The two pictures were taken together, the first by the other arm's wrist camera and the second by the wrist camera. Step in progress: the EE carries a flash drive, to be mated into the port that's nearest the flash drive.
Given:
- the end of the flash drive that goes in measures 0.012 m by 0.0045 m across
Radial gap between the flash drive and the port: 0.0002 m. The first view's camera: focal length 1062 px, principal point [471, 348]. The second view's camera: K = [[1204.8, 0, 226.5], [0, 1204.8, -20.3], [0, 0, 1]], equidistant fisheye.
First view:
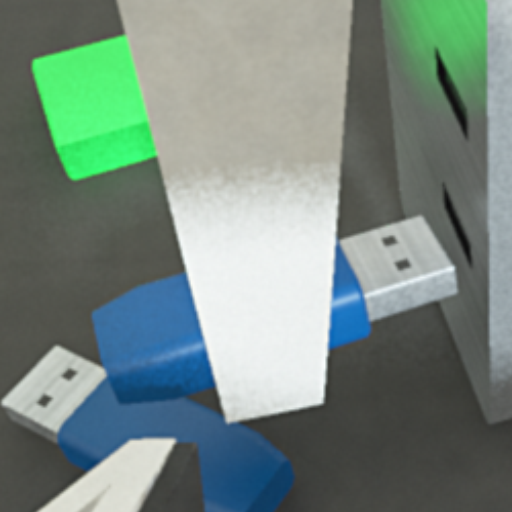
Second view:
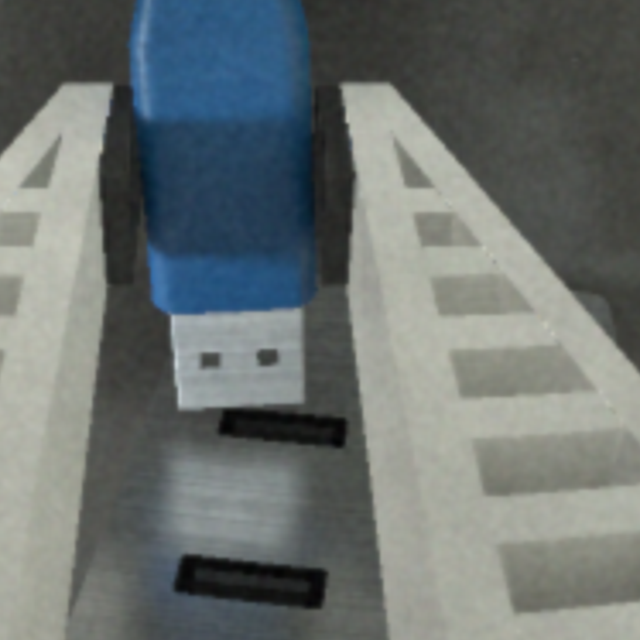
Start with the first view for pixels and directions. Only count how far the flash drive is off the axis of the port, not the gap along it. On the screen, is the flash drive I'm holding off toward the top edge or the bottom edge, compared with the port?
bottom

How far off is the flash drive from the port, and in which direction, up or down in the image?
3.0 mm down

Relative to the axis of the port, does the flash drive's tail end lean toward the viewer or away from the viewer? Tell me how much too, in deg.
toward, 3 degrees

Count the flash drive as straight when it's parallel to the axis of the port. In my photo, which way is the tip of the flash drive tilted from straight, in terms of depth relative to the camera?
Away from the camera

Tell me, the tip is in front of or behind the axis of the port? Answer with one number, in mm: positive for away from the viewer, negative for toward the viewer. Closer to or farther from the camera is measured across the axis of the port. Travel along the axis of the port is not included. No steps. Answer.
-2.8

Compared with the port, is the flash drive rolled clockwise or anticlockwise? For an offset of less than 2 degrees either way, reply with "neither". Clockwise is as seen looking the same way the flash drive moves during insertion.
anticlockwise

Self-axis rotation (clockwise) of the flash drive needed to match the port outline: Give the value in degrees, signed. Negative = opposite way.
9

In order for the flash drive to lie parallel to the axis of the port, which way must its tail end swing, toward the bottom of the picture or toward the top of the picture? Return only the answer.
up

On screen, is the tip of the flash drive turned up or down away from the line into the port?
up
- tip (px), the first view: [439, 253]
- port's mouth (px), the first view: [457, 225]
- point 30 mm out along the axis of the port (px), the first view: [231, 281]
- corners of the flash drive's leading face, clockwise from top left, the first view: [422, 214], [455, 266], [458, 294], [425, 241]
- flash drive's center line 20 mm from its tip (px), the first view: [290, 300]
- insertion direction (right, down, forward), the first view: [0.95, -0.26, 0.17]
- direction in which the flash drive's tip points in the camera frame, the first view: [0.93, -0.31, 0.22]
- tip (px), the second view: [242, 394]
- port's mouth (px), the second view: [283, 427]
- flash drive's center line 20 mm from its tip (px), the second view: [230, 212]
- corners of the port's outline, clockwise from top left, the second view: [224, 405], [348, 418], [344, 448], [215, 435]
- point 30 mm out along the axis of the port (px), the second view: [296, 150]
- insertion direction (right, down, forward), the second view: [-0.02, 0.96, 0.29]
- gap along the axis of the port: 3.6 mm
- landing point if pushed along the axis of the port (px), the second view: [241, 423]
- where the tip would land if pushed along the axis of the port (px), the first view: [466, 246]
